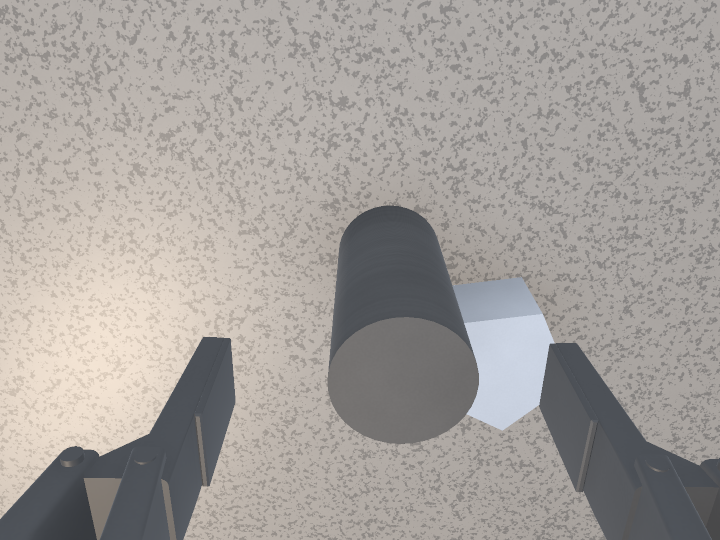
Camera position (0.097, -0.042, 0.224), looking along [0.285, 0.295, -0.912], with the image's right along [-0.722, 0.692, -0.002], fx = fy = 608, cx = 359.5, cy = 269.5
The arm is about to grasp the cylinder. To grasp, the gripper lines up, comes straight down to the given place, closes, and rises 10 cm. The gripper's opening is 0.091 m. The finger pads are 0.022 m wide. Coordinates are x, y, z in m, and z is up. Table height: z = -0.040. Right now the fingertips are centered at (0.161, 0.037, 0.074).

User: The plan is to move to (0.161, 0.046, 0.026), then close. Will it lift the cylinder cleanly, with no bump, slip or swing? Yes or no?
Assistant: Yes
